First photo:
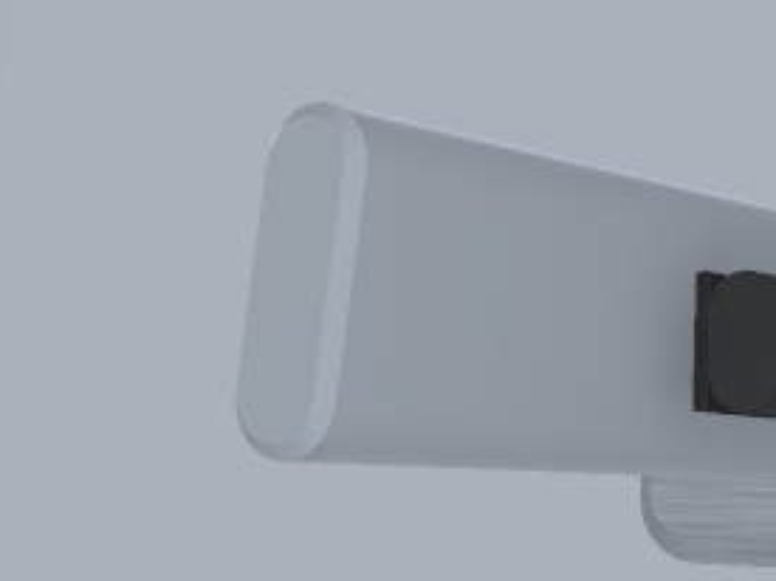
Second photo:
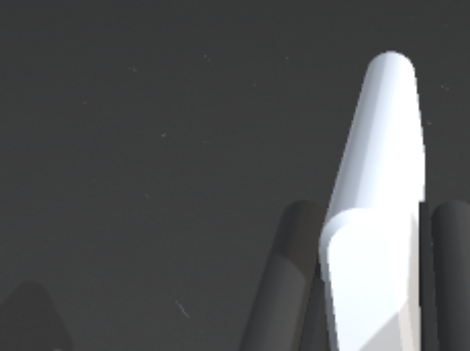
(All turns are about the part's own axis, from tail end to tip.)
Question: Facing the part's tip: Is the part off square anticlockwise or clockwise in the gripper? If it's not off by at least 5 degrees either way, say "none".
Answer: clockwise
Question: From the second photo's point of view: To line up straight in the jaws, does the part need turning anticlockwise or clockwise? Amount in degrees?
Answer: clockwise, 6.9 degrees
